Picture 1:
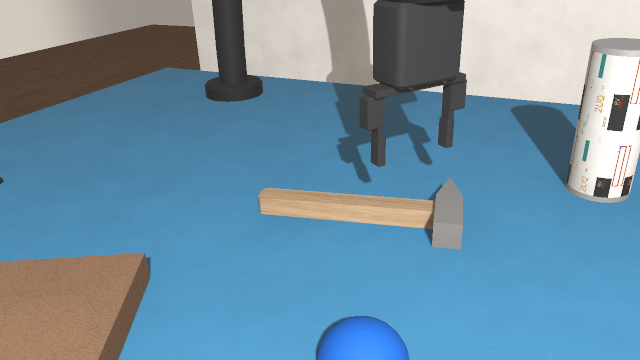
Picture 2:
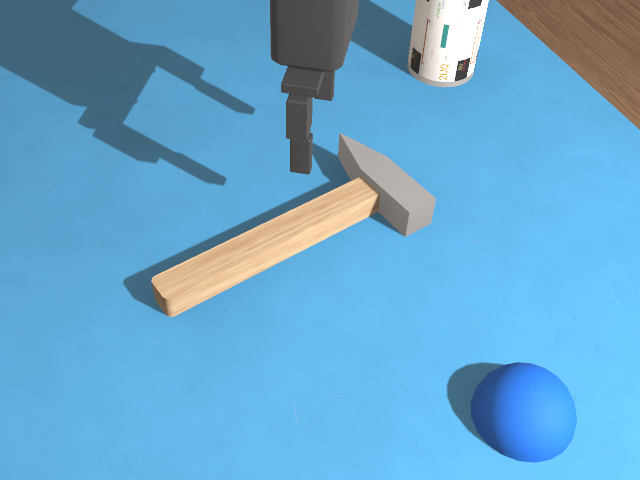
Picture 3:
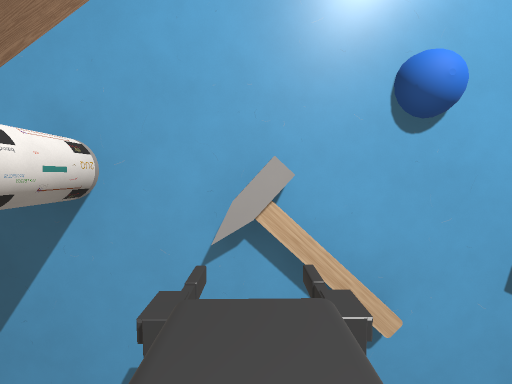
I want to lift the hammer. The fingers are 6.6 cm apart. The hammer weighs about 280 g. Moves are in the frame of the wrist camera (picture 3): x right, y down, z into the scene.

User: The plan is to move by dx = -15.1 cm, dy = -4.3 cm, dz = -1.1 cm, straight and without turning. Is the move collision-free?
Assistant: No
